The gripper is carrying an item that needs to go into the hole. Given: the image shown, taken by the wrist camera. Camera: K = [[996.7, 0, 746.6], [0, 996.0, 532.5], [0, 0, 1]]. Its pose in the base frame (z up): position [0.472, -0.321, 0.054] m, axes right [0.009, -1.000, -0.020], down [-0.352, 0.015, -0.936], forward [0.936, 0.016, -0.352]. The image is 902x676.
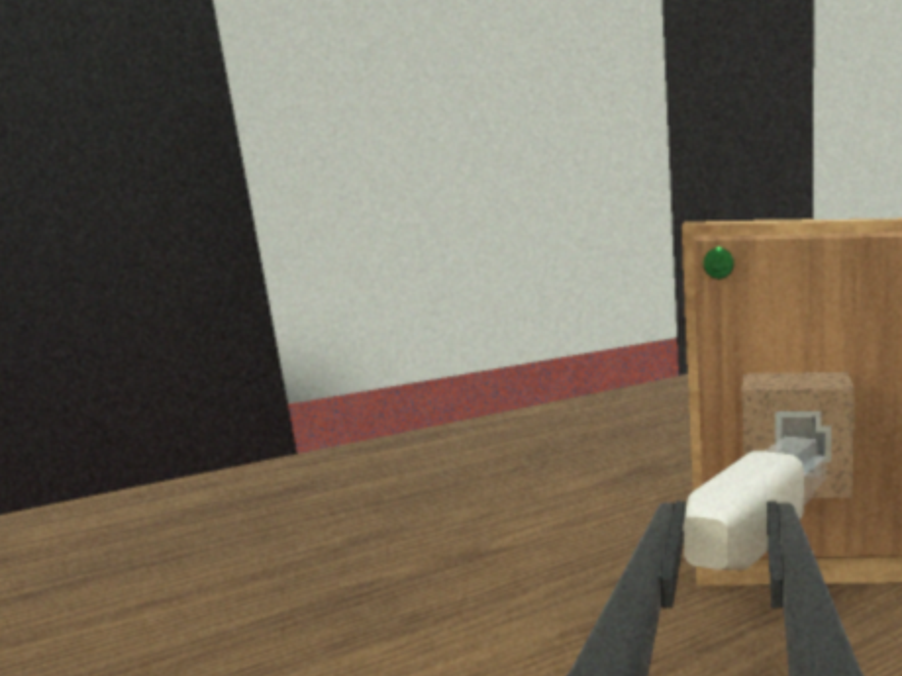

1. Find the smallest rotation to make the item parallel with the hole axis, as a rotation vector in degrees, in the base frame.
[0, 0, 22]

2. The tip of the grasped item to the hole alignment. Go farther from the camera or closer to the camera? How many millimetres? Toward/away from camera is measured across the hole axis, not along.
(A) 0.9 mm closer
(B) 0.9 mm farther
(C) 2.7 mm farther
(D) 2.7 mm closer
A

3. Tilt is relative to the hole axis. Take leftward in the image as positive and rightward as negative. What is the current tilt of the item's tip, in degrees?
-22°

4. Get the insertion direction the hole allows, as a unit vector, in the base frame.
[1.00, 0.00, 0.00]

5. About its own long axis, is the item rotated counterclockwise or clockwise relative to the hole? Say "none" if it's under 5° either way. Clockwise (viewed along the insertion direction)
none

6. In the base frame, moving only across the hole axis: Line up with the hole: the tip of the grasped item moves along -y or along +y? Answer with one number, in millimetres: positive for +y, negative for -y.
0.0

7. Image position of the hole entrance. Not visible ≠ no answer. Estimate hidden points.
[798, 444]

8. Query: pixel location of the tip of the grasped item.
[800, 465]

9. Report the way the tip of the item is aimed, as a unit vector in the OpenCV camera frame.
[0.38, -0.33, 0.86]

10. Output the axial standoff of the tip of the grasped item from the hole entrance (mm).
12.1 mm

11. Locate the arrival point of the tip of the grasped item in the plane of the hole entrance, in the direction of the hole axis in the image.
[798, 448]
